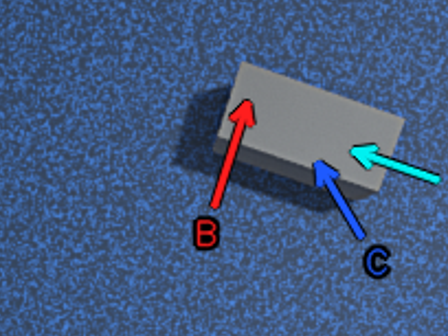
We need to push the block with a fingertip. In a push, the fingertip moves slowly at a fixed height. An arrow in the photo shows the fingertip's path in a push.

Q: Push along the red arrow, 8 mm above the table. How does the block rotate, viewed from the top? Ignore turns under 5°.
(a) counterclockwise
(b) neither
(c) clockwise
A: c
